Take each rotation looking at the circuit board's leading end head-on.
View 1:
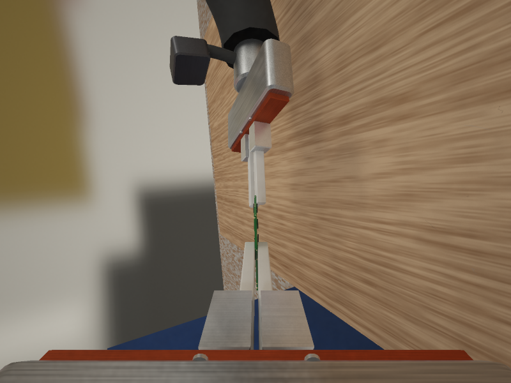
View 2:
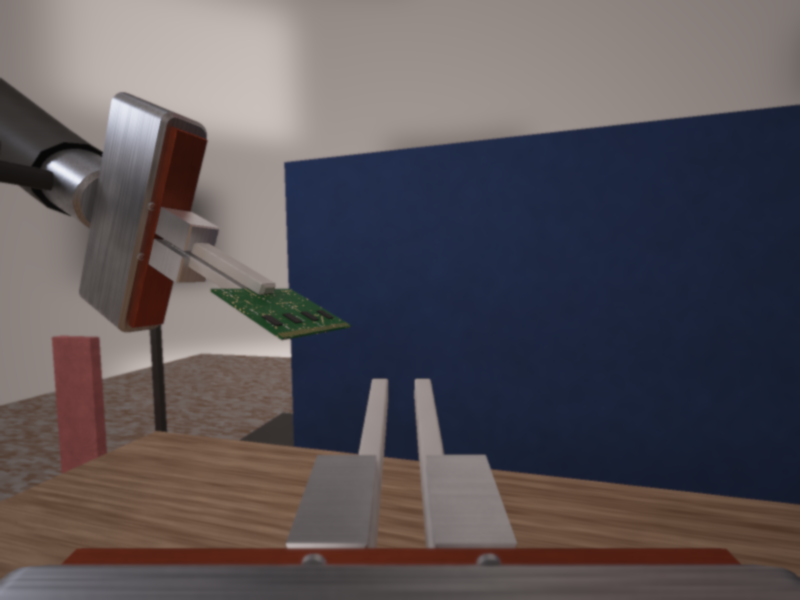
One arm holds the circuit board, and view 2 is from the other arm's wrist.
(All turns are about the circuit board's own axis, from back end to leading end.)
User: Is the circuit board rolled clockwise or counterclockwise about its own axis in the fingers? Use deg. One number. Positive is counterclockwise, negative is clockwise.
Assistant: -2
